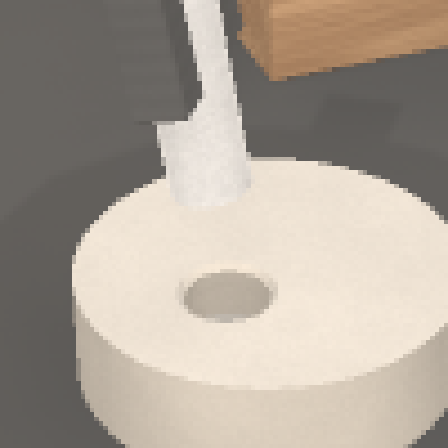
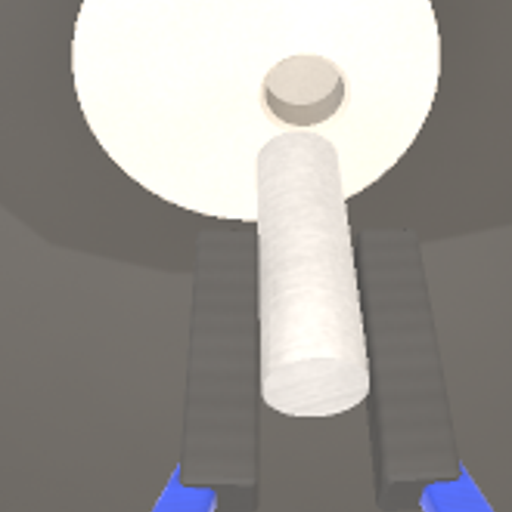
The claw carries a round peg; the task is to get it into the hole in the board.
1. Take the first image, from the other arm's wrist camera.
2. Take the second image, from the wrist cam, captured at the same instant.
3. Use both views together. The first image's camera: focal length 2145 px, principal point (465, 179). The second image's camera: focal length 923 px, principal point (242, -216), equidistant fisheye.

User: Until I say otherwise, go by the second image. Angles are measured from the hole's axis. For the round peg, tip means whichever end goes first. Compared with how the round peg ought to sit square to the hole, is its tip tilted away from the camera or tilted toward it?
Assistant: Toward it
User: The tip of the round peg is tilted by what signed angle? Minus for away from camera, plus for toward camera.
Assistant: +9°
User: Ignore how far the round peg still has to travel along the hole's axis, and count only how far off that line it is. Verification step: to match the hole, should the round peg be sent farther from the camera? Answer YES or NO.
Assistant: NO
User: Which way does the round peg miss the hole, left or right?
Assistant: left
